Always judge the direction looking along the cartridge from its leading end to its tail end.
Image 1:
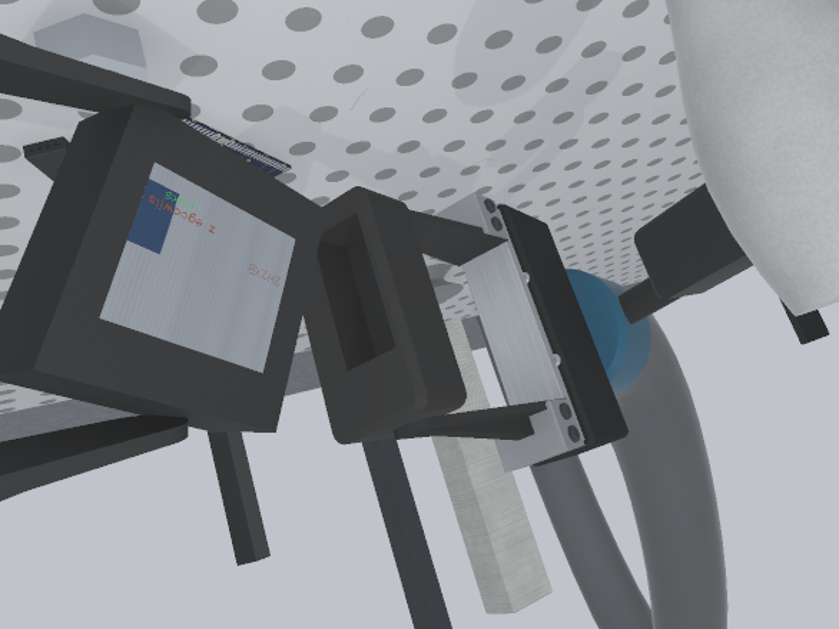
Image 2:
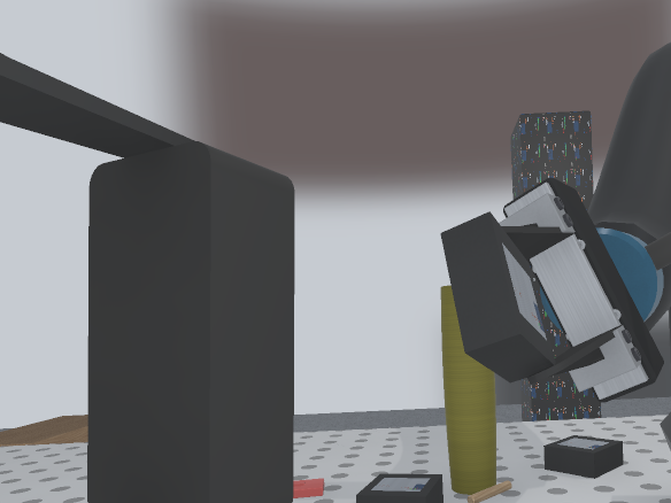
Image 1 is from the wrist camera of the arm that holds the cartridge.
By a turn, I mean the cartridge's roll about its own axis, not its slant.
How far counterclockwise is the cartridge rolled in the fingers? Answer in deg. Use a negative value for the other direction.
-7.7
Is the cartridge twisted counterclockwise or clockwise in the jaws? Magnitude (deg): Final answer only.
Clockwise, 7.7°
